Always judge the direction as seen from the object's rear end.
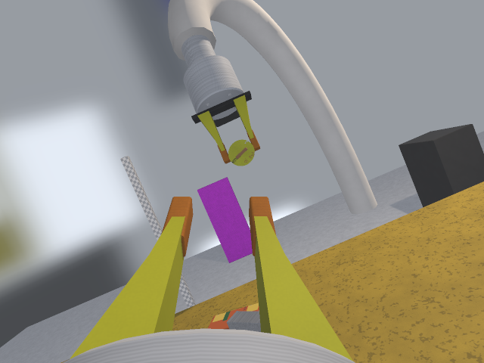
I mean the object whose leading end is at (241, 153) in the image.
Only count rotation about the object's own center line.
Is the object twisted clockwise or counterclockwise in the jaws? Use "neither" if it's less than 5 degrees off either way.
clockwise
